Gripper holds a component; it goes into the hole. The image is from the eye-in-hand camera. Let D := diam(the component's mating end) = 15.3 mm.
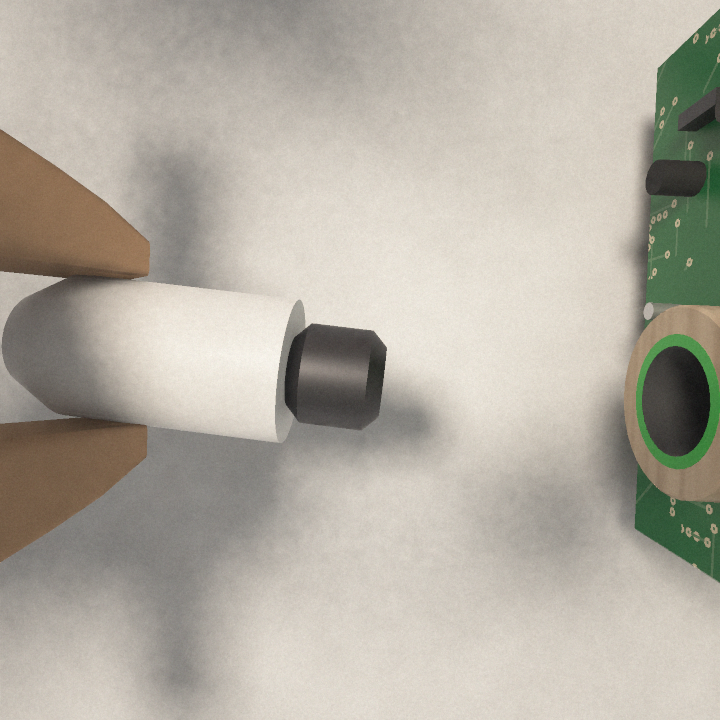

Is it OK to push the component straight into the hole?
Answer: Not yet. Swing the component's back end 4.1° toward the bottom of the picture, pivoting on its tip. Move the component 3.8 mm toward the viewer. Then push it straight in.
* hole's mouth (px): (672, 400)
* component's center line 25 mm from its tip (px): (221, 362)
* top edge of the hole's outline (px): (673, 346)
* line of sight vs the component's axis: 89.1°
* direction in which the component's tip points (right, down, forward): [0.99, 0.12, -0.04]
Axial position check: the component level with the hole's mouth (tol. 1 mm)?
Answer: no
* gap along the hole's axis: 41.8 mm
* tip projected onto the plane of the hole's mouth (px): (657, 396)
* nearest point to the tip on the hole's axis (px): (383, 385)
